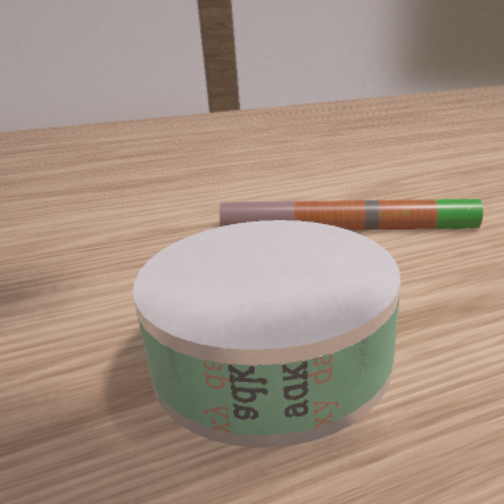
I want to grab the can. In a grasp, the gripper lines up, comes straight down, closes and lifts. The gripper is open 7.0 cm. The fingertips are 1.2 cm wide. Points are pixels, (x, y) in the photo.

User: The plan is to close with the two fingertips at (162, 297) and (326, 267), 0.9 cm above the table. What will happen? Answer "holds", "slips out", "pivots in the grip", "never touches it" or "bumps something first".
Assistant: slips out
